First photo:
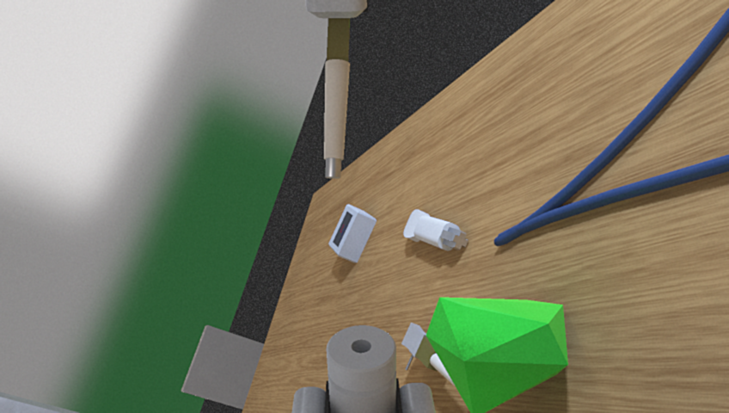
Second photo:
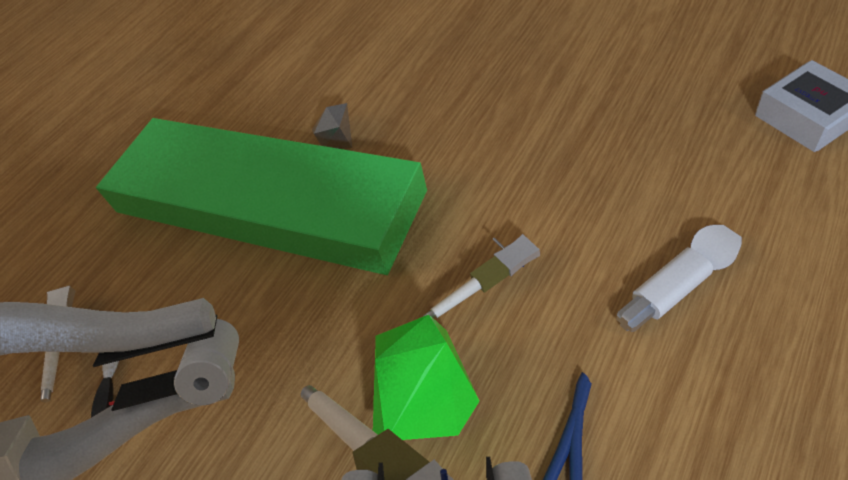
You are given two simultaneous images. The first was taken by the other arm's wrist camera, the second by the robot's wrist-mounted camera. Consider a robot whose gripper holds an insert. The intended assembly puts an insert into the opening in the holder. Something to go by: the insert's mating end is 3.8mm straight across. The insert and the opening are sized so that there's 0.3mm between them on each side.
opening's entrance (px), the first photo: (361, 346)
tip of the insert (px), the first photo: (332, 177)
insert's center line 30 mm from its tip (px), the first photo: (337, 56)
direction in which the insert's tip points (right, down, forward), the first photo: [-0.04, 1.00, -0.07]
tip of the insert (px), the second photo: (307, 392)
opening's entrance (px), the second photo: (201, 384)
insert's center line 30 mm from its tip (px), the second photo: (377, 452)
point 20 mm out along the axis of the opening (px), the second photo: (187, 427)
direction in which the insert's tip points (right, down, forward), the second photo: [-0.63, -0.26, 0.74]
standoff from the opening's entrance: 25.2 mm
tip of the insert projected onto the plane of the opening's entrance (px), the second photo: (308, 341)
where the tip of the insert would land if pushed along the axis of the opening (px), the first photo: (337, 266)
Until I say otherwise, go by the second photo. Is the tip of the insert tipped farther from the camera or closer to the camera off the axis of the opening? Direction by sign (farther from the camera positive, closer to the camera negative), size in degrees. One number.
9
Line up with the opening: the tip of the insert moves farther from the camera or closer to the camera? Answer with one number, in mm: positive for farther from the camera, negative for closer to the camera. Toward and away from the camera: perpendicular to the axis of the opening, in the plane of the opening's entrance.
17.9
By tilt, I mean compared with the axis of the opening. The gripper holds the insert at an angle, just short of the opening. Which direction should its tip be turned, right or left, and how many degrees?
Right, 29 degrees
